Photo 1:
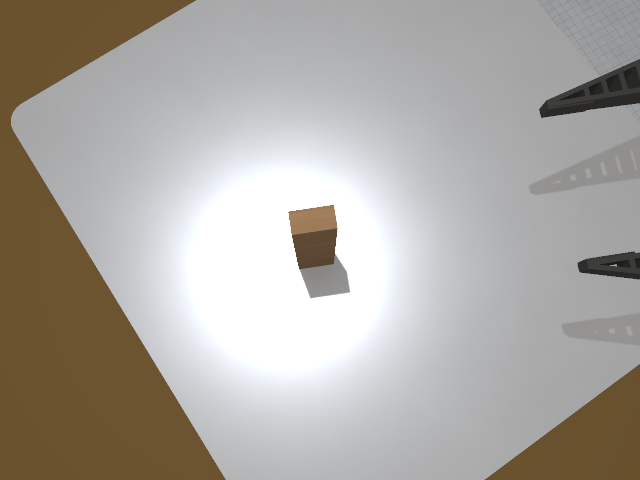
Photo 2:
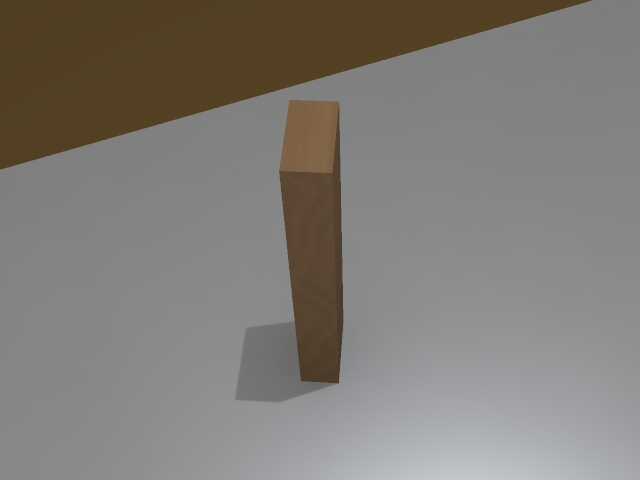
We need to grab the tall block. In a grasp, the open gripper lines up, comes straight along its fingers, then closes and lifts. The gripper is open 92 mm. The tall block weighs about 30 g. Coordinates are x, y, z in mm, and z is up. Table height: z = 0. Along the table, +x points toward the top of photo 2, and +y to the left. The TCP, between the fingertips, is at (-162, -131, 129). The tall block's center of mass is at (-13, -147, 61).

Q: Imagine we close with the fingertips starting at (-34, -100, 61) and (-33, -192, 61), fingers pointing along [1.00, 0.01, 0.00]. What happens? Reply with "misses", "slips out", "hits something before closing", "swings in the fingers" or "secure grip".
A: misses
